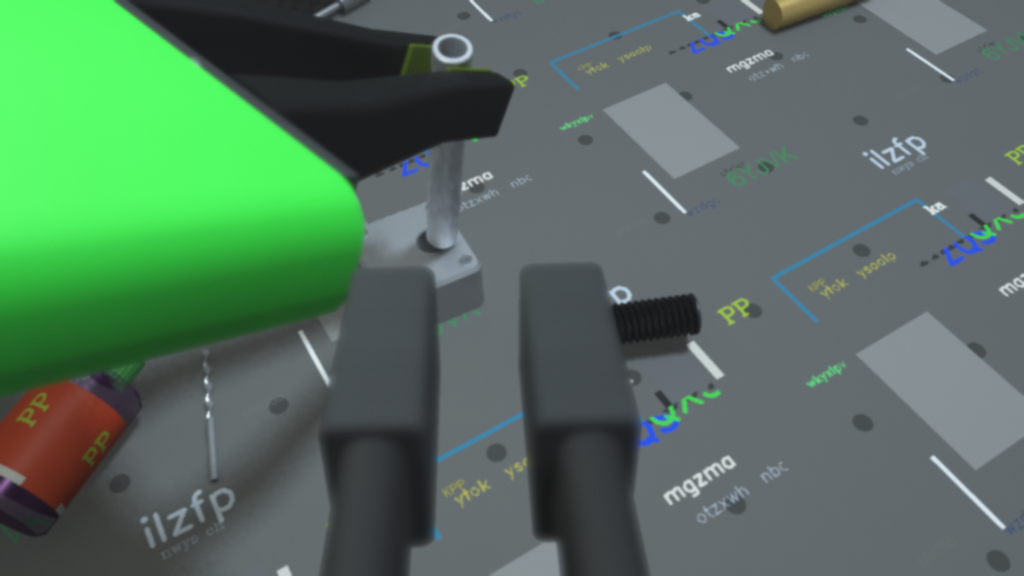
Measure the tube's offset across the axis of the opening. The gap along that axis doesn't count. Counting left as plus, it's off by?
-3.7 mm
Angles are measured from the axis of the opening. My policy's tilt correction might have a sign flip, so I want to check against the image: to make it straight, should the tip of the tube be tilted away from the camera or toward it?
The tip should be tilted toward the camera.
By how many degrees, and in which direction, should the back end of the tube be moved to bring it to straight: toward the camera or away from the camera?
8°, away from the camera
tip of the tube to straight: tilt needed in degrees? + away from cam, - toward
-8°
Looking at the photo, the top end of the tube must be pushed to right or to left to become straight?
left
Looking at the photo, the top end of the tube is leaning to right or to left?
right
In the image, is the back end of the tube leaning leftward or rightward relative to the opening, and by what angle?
Rightward, 6°
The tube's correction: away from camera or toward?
Away from the camera.
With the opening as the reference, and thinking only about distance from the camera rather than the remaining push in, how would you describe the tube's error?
Closer to the camera than the target
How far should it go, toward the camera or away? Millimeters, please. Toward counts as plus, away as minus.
-1.3 mm
